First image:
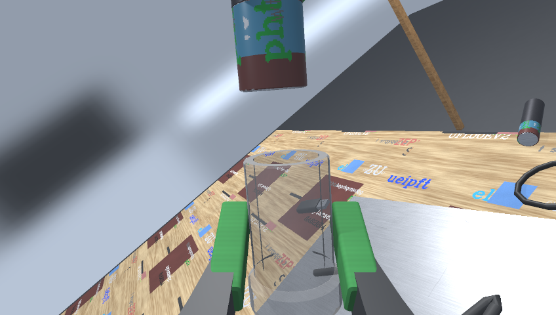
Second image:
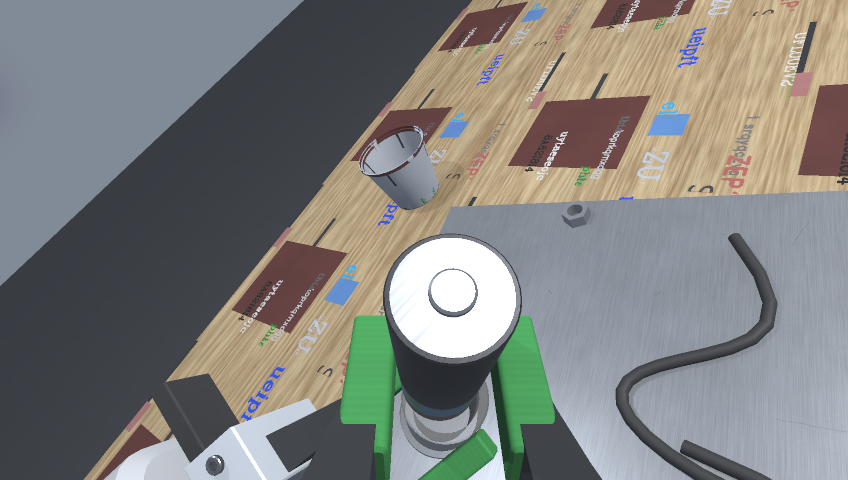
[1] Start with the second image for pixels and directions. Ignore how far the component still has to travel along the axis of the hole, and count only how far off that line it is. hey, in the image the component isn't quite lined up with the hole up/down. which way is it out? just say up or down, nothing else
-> up

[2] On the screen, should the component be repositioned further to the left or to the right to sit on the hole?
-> It should be repositioned further to the right.

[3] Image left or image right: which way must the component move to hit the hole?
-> Image right

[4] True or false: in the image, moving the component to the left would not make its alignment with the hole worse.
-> False
